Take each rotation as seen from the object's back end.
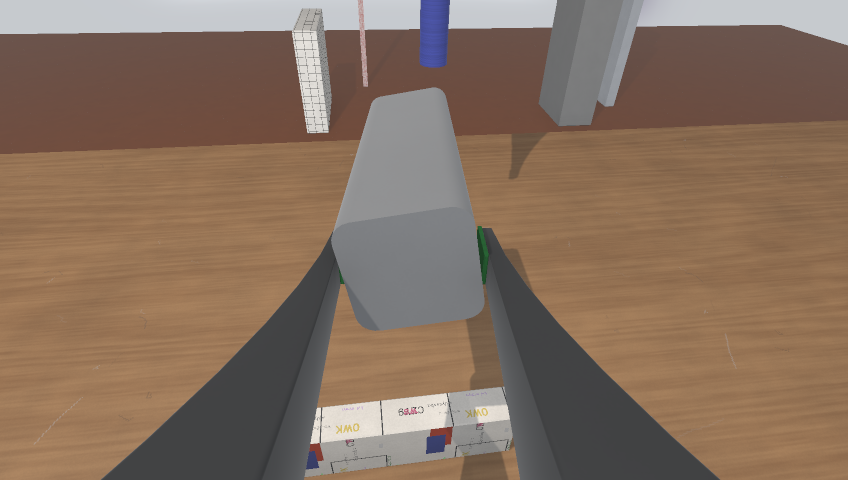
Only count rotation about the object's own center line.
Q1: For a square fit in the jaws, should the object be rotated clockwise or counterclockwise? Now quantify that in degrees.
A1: 10° clockwise
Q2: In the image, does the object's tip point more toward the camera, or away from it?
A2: away
